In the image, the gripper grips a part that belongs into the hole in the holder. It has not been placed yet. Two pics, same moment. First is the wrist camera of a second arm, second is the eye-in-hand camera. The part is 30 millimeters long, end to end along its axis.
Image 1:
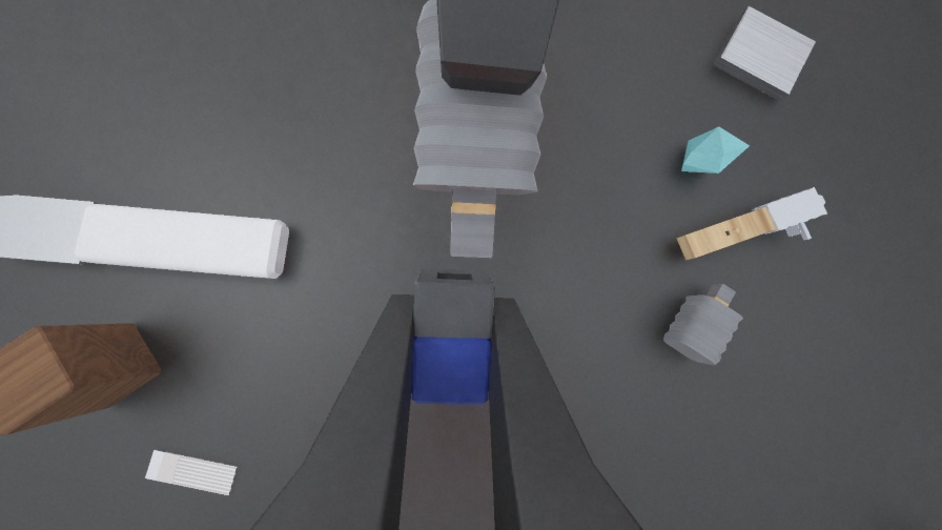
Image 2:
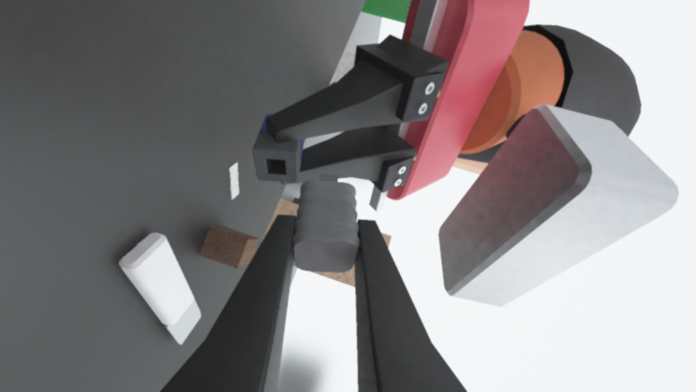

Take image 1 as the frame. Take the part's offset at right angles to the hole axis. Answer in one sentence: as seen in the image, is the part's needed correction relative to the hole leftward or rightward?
Its needed correction is leftward.
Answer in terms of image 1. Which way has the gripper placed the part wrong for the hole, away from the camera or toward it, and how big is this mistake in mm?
Toward the camera, 18 mm.
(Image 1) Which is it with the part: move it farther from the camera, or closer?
Move it farther from the camera, 18 mm.
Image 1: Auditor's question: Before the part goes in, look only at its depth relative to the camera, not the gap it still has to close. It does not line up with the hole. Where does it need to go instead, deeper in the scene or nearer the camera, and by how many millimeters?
Deeper in the scene, 18 mm
